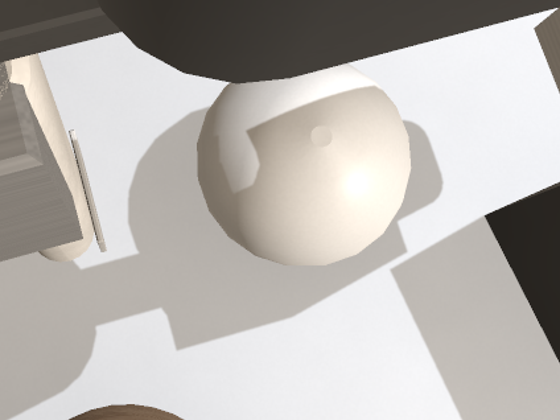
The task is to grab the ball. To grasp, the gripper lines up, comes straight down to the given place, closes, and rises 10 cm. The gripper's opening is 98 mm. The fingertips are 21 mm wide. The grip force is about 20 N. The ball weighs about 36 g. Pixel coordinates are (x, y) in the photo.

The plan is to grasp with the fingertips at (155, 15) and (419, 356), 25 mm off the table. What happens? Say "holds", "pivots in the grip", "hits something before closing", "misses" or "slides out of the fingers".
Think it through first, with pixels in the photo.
Way in: clear.
The fingers overlap it by 23 mm from their tips.
Width at the pads: 48 mm
Once gripped, the pads press on it about 10° from head-on.
Weight: about 36 g
Center of mass: (301, 159), 6 mm horizontally from the middle of where it's gripped
The pads can hold that.
Answer: holds
